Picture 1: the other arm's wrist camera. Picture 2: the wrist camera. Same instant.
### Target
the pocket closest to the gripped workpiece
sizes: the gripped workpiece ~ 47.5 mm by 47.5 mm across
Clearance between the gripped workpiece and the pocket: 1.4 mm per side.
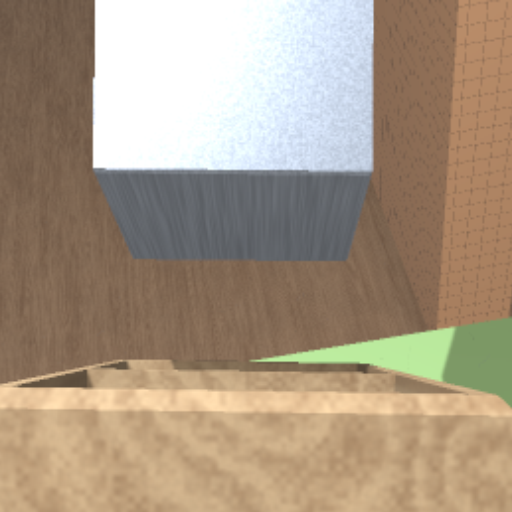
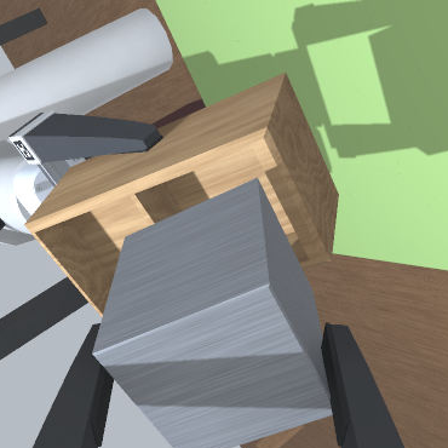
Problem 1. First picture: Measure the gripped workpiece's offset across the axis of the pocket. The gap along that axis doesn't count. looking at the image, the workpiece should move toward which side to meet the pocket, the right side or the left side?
the right side
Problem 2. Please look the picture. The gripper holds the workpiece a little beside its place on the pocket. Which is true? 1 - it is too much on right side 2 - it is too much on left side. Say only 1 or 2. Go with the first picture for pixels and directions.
2
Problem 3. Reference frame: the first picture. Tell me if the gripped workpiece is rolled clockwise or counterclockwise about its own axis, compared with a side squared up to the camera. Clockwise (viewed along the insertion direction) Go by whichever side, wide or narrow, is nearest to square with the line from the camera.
Clockwise
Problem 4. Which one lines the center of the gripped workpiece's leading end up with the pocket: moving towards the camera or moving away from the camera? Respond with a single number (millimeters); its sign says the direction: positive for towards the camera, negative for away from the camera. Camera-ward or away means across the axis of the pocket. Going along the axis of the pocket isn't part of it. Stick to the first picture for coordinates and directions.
7.2
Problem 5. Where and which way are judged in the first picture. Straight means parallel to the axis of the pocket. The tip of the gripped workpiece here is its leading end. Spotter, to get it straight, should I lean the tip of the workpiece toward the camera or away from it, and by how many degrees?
Away from the camera, 13.4°
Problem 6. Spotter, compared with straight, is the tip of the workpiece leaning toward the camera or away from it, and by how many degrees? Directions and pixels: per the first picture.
Toward the camera, 13.4°
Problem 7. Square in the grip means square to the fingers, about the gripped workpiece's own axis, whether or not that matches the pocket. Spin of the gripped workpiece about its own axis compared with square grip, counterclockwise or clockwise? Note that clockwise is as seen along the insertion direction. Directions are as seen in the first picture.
Counterclockwise
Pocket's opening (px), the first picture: (242, 365)
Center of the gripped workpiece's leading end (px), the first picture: (236, 222)
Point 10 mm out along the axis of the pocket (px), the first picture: (242, 313)
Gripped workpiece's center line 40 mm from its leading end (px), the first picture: (239, 24)
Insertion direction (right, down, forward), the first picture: [-0.02, 0.98, 0.18]
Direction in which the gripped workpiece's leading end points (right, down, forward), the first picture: [-0.01, 1.00, -0.06]
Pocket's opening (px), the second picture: (223, 227)
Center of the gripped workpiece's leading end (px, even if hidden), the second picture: (222, 264)
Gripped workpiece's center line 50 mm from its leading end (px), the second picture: (222, 364)
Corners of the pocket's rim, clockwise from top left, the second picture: (134, 193), (252, 147), (309, 259), (199, 290)
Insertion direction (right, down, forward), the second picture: [0.19, -0.67, 0.72]
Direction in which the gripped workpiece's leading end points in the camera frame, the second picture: [-0.02, -0.60, 0.80]
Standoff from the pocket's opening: 27.4 mm
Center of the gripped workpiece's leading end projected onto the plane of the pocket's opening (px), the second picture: (237, 218)
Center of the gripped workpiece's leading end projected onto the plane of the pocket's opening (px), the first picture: (235, 364)
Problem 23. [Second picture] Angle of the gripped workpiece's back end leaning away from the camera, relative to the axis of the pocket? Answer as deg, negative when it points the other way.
-9.4
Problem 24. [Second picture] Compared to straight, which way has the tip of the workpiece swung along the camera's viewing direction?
Away from the camera
